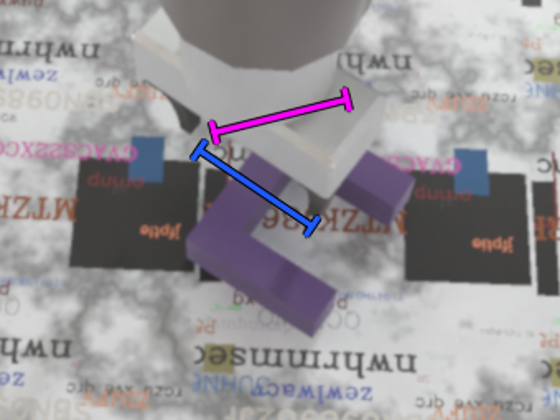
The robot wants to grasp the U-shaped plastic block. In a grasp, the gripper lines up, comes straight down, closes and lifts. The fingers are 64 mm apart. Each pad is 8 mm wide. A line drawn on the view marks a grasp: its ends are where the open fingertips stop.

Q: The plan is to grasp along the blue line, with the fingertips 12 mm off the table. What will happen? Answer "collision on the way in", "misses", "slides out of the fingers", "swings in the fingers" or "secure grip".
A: secure grip
